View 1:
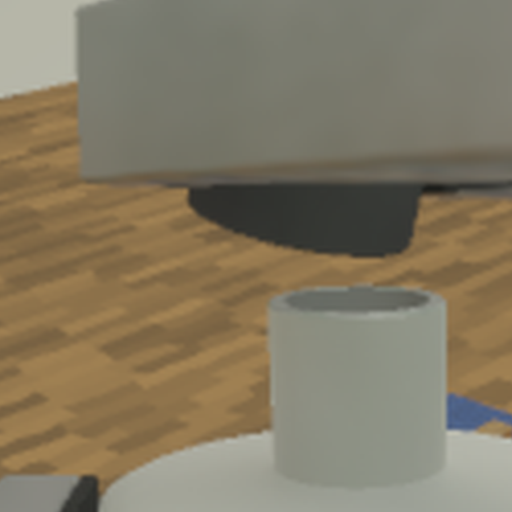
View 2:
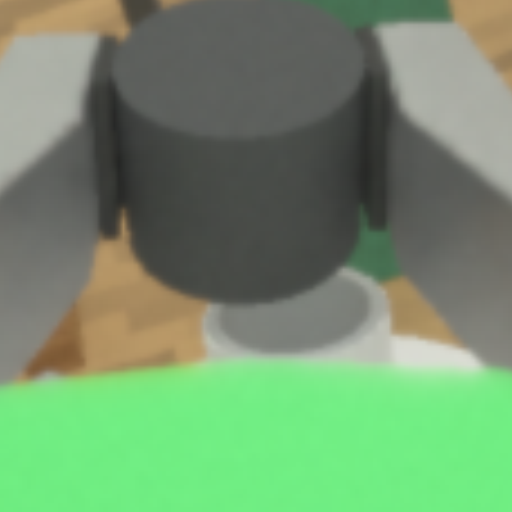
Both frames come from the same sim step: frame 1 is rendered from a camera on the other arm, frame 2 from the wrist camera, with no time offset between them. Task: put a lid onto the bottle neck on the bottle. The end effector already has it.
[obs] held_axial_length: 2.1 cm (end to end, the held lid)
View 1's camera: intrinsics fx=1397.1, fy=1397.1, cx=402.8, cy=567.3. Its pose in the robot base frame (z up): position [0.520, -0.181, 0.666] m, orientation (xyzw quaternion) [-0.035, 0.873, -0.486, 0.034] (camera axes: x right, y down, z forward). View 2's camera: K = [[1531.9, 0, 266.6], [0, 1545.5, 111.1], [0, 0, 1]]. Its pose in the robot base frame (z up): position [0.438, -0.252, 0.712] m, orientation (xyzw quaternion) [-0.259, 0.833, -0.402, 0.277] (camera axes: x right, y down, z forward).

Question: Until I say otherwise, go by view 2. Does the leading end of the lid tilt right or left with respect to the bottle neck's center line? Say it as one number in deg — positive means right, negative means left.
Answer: -5.1
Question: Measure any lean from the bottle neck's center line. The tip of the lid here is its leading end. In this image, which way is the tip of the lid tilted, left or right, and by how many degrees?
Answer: Left, 5.1 degrees
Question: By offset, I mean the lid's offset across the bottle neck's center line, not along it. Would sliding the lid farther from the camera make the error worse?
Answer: Yes
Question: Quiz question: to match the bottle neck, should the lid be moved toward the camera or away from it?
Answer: Toward it
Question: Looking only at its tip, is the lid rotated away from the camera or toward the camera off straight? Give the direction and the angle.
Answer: Away from the camera, 12.5°
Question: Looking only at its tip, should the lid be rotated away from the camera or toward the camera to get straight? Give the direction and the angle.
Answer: Toward the camera, 12.5°
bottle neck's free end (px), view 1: (357, 299)
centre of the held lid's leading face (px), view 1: (299, 222)
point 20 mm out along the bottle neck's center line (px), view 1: (354, 110)
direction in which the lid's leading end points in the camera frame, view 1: [-0.21, 0.88, 0.43]
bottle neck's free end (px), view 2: (294, 310)
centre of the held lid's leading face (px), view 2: (243, 225)
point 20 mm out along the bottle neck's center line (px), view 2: (272, 140)
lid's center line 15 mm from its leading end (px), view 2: (240, 111)
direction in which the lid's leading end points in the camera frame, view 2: [0.02, 0.80, 0.59]
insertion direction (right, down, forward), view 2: [0.12, 0.90, 0.41]
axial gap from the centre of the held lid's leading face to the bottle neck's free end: 8 mm
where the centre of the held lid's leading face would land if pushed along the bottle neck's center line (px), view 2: (253, 293)
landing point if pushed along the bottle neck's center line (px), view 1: (302, 298)
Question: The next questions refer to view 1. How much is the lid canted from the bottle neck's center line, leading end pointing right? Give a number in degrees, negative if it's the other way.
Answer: -11.8
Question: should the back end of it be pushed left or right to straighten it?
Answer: left
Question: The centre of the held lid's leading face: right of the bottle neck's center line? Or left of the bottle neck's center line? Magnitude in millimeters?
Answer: 6 mm left
